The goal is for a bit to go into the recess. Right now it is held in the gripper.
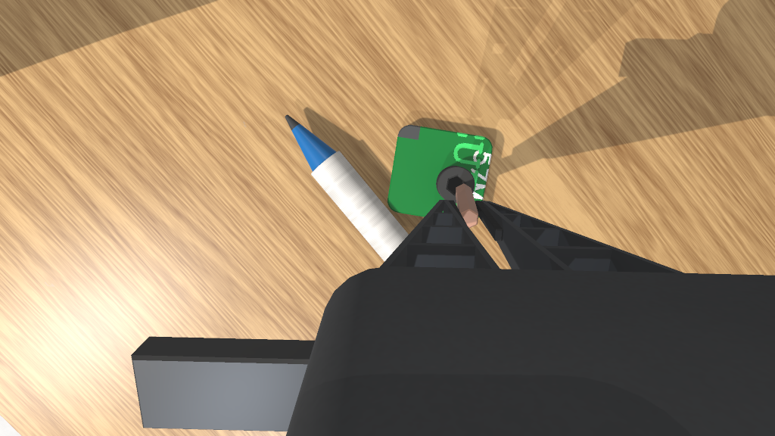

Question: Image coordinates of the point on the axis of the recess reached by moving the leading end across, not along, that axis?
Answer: (456, 185)
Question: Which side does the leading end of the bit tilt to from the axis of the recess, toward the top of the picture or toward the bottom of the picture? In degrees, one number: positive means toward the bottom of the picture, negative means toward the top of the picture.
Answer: -8.7
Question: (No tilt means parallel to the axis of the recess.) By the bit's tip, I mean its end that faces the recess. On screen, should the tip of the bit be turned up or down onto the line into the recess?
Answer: down
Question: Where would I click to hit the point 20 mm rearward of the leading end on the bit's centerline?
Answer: (465, 202)
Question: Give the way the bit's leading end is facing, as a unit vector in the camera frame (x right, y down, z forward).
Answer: [0.12, -0.29, 0.95]
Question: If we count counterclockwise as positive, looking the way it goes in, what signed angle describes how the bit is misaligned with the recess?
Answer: 7.2°
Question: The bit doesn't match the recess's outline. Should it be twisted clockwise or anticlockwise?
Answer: clockwise
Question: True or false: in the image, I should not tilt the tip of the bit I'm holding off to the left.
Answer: False
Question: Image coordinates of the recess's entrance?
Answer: (456, 185)
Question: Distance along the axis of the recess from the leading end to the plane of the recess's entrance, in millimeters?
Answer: Unclear when looking along the axis: roughly 0 to 7 mm. A look from the side would help.
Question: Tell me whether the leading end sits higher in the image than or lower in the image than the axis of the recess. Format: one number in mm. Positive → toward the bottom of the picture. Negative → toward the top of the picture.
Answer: 2.8
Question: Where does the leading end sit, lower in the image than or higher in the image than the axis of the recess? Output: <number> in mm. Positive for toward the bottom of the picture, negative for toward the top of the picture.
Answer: 2.8
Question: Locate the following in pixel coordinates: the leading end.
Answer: (463, 191)
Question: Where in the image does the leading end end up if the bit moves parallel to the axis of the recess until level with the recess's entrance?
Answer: (463, 191)
